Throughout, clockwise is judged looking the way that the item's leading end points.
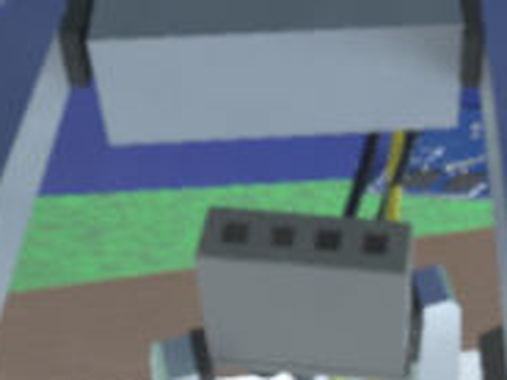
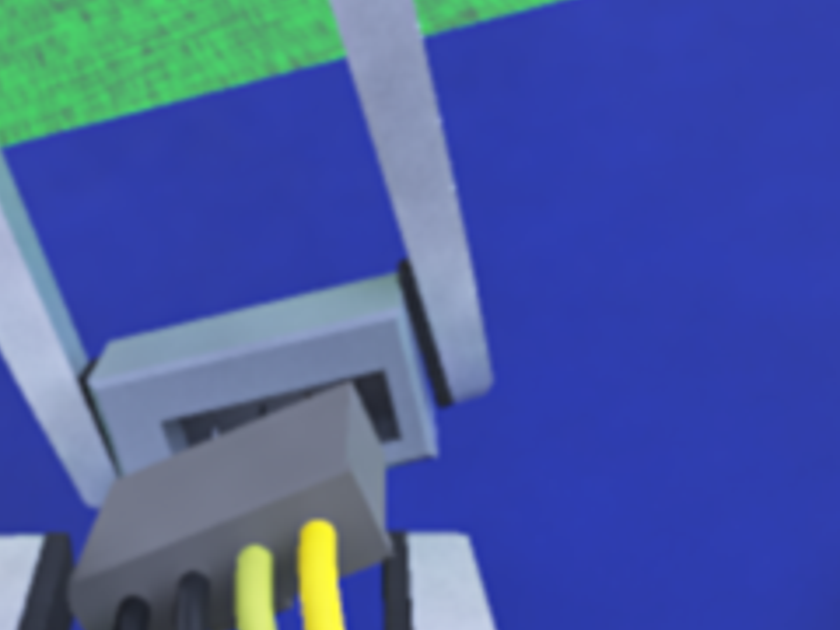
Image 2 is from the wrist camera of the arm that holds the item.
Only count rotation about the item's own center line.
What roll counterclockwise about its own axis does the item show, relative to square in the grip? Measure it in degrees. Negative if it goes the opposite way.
24
